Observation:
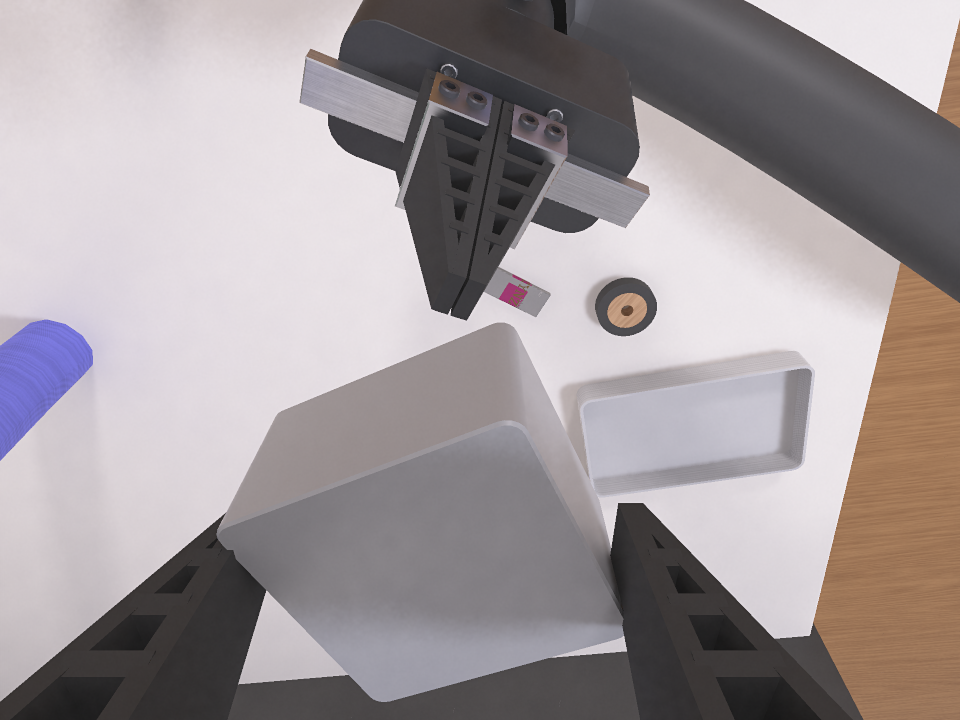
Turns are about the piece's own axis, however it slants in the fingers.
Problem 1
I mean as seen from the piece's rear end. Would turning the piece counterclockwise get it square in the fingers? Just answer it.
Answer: no
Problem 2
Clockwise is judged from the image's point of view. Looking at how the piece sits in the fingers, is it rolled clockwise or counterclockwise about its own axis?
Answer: counterclockwise
